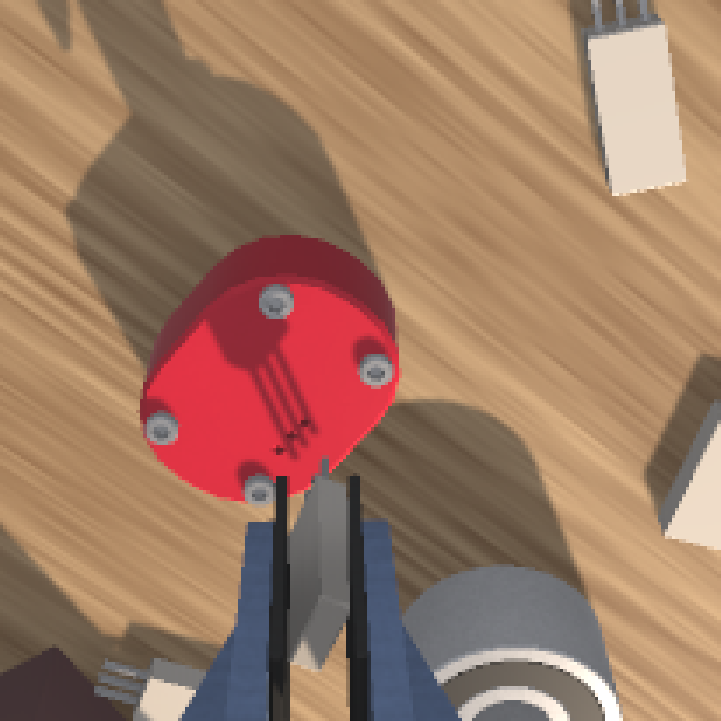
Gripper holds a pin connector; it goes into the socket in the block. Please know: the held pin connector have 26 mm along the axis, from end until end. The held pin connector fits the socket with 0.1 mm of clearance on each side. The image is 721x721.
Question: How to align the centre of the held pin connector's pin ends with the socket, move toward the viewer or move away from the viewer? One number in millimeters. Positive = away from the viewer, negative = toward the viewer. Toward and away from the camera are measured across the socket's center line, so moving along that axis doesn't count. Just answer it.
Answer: -4

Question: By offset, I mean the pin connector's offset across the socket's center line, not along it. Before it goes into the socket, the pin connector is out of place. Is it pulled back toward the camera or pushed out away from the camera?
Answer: Pushed out

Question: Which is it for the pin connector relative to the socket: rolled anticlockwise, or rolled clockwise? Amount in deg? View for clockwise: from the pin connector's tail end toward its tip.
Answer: anticlockwise, 15°

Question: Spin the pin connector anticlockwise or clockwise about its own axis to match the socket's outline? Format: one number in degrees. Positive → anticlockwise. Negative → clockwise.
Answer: -15

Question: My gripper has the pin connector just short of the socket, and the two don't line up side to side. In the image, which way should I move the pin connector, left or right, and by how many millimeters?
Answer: Left, 3 mm

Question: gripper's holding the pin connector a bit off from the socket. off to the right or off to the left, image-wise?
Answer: to the right

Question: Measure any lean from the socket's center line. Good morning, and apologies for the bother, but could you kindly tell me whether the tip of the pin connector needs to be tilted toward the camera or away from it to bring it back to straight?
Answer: Toward

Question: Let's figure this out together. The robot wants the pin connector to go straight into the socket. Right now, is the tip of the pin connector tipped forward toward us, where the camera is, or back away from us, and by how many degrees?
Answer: Back away from us, 5 degrees.

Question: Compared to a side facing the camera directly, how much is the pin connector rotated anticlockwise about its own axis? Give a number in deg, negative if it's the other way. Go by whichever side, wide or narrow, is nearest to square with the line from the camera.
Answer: -25

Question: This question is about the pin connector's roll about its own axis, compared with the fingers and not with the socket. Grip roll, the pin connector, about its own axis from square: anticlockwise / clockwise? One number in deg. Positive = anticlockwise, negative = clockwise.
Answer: -24
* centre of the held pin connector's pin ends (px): (316, 476)
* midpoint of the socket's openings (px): (291, 436)
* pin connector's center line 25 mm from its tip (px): (320, 625)
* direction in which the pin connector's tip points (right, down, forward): [-0.03, -0.28, 0.96]
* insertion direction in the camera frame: [0.01, -0.37, 0.93]
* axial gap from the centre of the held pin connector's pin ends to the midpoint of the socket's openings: 2 mm
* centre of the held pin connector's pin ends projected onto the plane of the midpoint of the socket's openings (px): (316, 467)
